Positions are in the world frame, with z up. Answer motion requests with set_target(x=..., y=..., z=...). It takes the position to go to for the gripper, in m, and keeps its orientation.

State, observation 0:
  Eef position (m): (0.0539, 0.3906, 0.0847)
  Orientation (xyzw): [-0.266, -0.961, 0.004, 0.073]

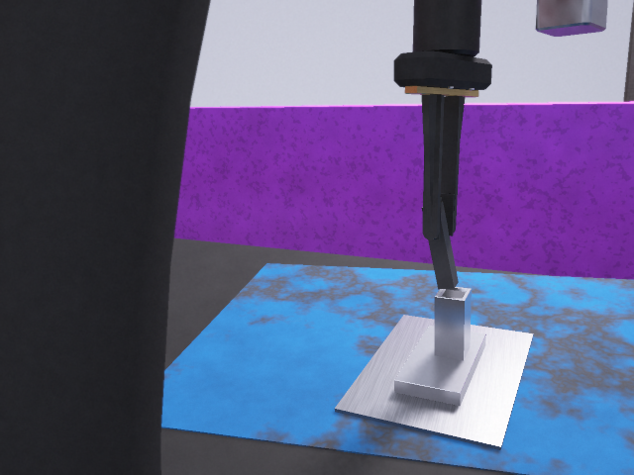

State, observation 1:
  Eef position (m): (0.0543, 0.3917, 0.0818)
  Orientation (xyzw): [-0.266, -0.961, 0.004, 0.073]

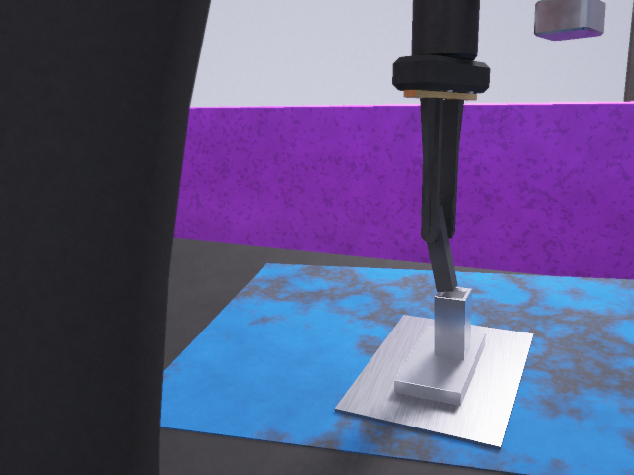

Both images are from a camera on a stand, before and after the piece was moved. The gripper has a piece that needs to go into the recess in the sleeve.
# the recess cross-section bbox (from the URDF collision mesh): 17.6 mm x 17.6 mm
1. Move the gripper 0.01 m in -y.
set_target(x=0.0543, y=0.3817, z=0.0818)
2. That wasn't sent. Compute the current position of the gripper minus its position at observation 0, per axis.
(0.0004, 0.0011, -0.0029)
